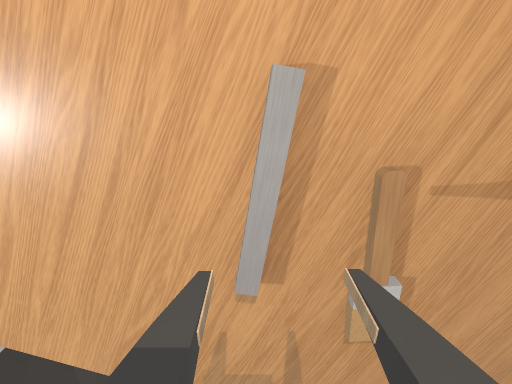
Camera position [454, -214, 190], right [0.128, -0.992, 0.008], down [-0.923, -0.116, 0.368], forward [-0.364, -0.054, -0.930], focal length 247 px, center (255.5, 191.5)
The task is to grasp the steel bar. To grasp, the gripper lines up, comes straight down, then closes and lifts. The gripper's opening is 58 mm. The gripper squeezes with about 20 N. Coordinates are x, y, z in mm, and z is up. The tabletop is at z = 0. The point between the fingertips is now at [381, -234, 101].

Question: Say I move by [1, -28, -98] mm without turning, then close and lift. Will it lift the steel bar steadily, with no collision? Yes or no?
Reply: No
